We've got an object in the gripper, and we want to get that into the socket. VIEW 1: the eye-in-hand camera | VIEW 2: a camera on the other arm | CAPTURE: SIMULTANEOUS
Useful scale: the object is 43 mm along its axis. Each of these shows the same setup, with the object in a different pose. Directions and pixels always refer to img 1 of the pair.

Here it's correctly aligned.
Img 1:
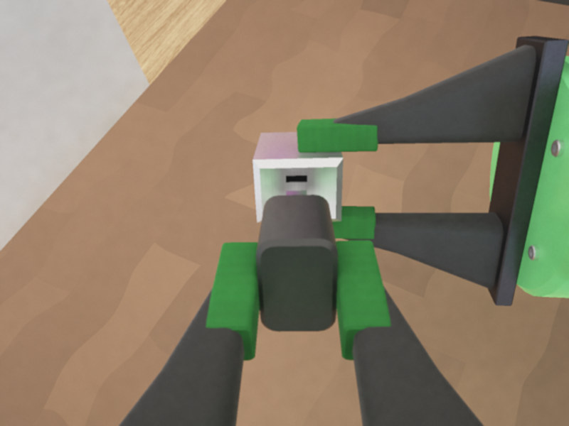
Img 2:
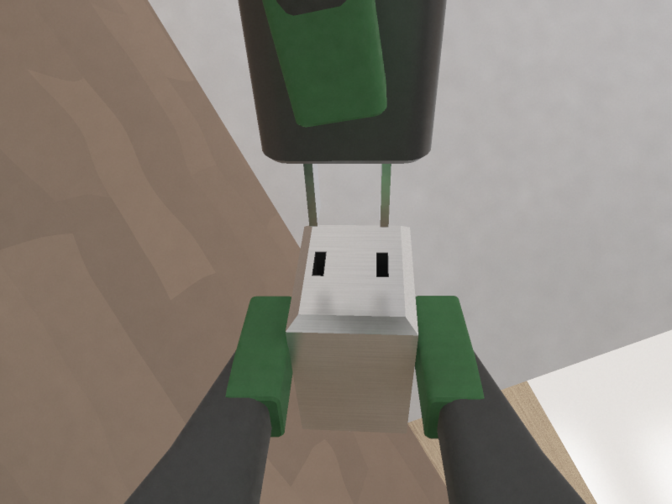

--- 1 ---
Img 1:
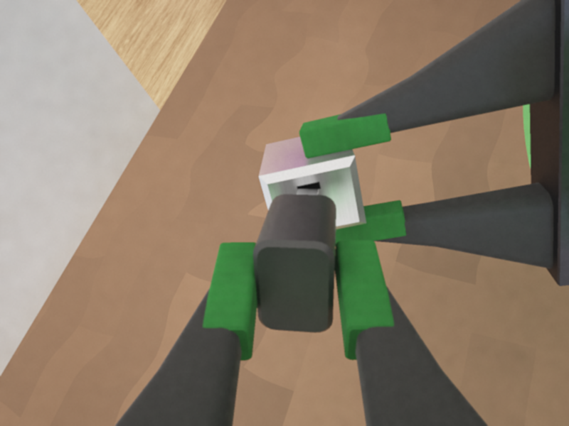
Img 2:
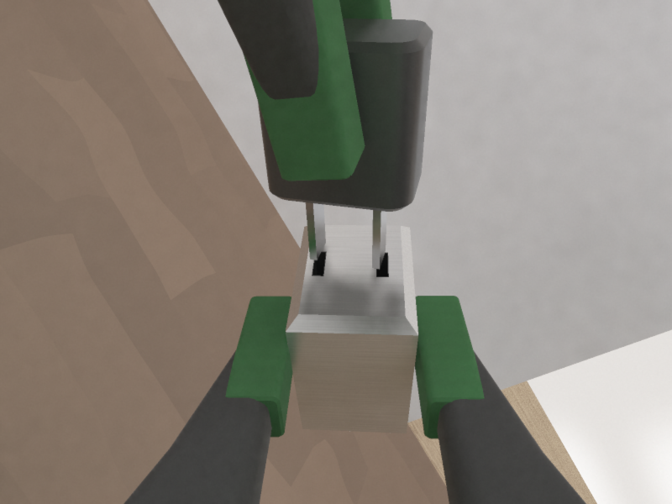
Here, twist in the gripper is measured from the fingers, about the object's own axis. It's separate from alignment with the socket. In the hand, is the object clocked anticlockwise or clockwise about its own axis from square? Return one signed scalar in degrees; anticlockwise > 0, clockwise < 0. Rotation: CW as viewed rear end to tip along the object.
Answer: 0.1

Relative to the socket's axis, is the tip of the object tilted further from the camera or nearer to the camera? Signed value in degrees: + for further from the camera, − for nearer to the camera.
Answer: -0.7

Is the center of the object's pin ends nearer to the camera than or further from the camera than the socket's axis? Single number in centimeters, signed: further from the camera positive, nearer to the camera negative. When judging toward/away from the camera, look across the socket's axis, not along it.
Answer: 0.1

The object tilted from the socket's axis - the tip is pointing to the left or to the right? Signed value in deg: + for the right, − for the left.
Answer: 6.1

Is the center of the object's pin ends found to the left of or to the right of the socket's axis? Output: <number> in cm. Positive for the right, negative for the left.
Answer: -0.2

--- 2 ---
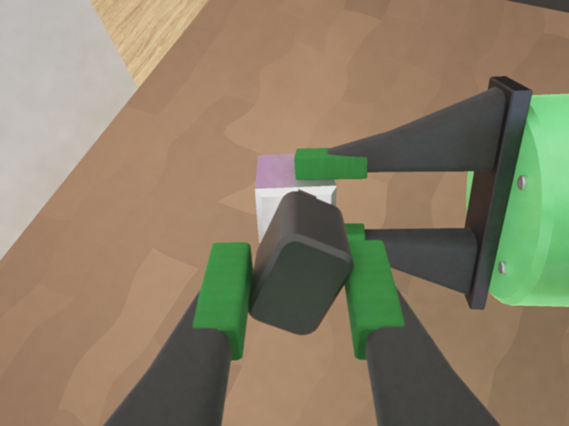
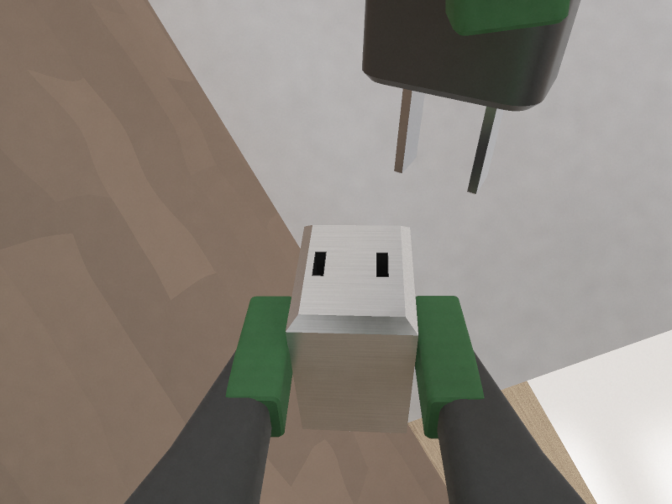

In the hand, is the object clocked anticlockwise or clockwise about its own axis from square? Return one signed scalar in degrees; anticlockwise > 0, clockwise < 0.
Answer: -25.4

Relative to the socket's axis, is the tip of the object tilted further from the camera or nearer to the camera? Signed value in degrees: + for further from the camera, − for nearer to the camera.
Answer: 3.3

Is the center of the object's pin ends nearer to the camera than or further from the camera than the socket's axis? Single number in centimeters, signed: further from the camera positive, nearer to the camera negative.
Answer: -1.5

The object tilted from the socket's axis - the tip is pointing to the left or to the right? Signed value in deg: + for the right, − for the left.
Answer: 2.5

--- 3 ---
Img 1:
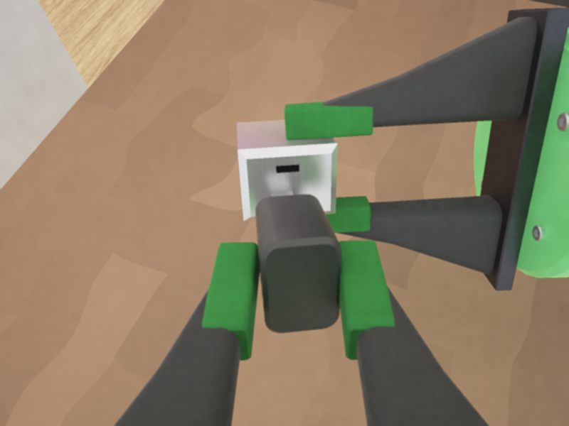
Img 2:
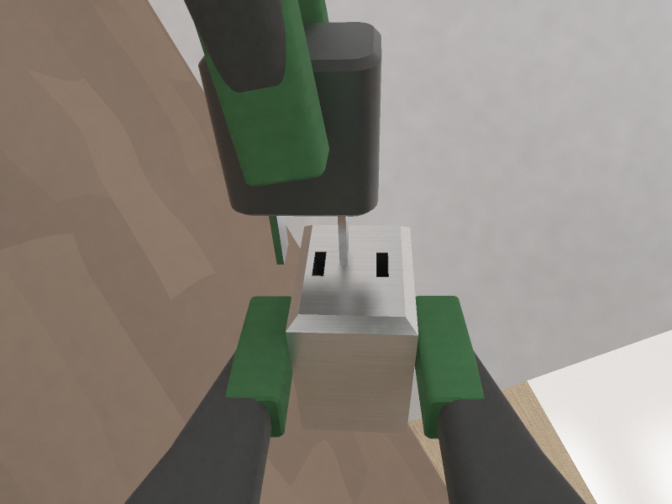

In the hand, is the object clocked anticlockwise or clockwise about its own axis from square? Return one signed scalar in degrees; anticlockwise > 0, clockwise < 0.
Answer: 0.0

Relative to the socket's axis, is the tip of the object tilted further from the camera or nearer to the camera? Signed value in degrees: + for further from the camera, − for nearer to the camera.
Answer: 0.0

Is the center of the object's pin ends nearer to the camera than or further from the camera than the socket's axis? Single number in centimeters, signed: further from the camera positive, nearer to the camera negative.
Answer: 0.7

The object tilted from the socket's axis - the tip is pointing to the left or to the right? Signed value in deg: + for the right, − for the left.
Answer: 0.0

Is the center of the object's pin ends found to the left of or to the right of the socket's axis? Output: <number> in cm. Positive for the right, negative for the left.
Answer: -0.4
